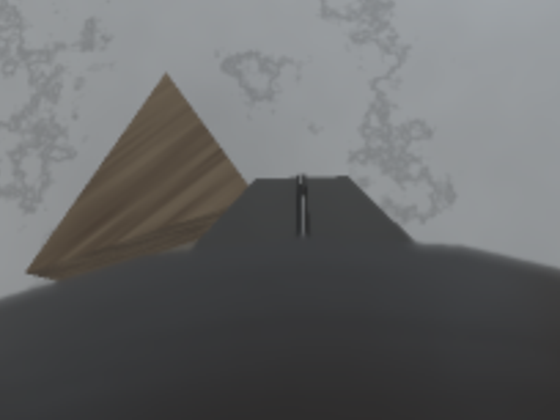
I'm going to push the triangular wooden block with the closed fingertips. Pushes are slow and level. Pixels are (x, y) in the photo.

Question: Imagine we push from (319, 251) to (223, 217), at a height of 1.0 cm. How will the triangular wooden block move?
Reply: It slides, and turns counterclockwise by about 20° (seen from above).
